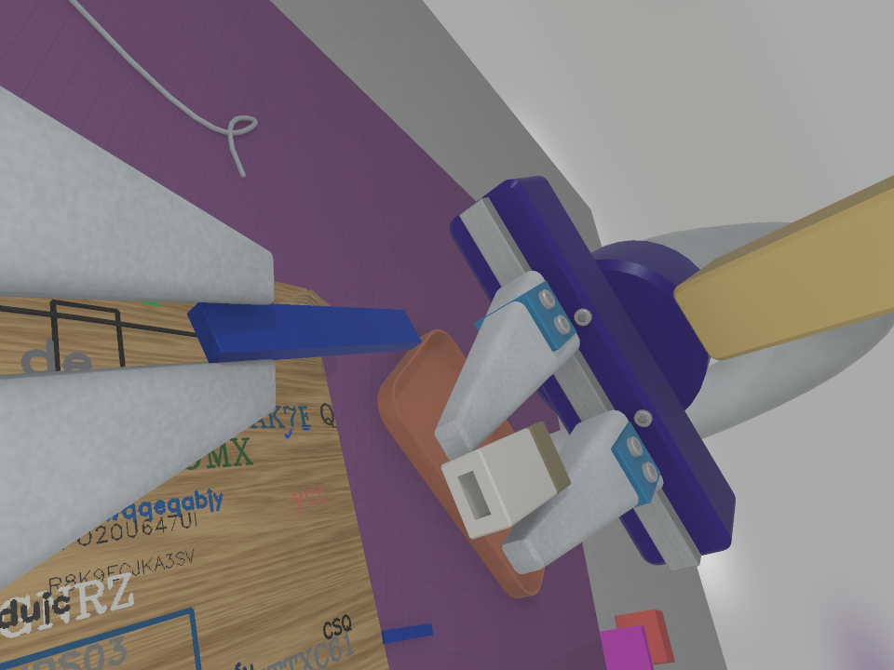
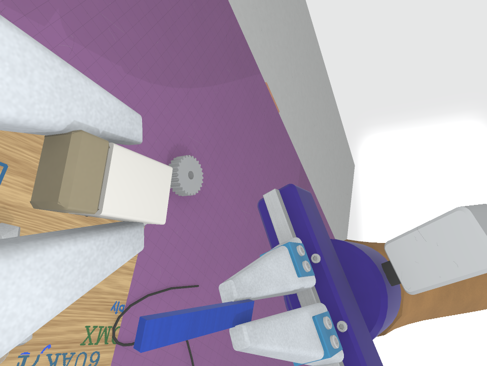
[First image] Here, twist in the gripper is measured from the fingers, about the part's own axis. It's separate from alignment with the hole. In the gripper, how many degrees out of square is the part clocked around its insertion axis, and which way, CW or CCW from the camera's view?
32° CCW
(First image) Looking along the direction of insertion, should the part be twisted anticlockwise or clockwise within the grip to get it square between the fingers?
clockwise
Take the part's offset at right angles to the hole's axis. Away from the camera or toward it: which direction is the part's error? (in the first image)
Away from the camera.
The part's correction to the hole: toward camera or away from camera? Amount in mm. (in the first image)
Toward camera, 3.3 mm.
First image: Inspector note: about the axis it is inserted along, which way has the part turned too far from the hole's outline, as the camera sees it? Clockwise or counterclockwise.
counterclockwise
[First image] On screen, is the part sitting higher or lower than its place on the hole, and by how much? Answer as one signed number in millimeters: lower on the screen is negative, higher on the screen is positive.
+34.4 mm
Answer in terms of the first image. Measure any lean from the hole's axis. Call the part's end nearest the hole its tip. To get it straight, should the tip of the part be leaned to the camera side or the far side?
Lean it 9° to the camera side.
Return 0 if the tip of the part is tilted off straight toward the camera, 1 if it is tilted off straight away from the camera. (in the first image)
1
